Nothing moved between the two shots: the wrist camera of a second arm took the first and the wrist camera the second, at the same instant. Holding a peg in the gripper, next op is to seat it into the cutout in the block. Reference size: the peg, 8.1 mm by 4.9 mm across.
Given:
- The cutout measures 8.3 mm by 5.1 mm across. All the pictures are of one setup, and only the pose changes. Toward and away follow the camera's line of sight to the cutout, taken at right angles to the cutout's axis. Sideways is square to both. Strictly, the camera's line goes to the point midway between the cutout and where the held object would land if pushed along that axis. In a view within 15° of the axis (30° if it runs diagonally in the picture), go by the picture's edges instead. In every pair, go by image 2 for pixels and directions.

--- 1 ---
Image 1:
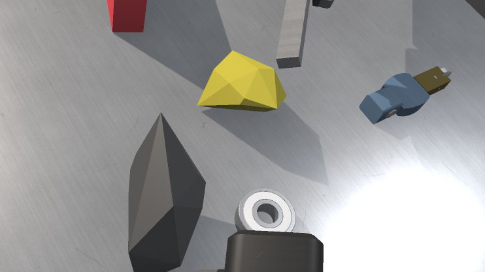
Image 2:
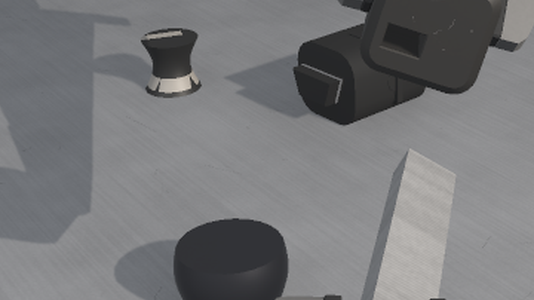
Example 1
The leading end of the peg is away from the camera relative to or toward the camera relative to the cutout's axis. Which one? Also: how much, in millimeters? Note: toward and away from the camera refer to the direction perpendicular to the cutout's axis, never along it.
0.9 mm away
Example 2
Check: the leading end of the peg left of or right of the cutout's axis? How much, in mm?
4.2 mm right
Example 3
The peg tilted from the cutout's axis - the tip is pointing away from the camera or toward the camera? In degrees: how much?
5° toward
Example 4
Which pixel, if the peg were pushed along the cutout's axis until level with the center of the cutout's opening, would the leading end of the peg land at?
(423, 45)

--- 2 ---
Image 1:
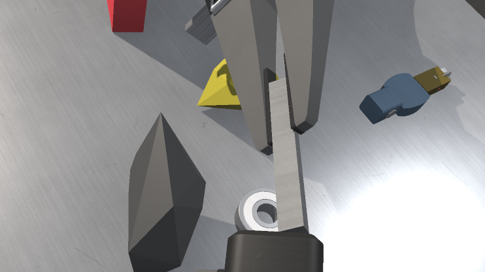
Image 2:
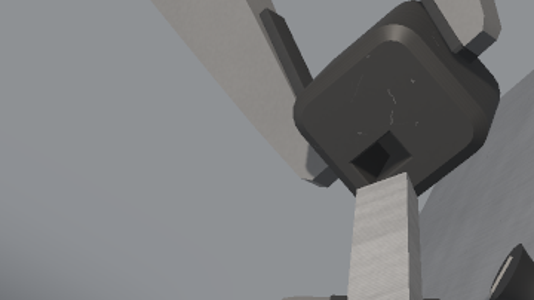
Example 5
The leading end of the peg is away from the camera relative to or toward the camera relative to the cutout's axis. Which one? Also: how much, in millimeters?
1.4 mm away
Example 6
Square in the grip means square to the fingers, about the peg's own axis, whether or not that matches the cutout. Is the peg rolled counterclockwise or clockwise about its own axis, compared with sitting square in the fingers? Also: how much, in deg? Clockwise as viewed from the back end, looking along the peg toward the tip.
23° counterclockwise
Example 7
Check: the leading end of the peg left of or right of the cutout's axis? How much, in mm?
3.5 mm right
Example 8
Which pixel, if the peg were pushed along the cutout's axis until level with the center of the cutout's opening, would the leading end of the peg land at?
(395, 178)
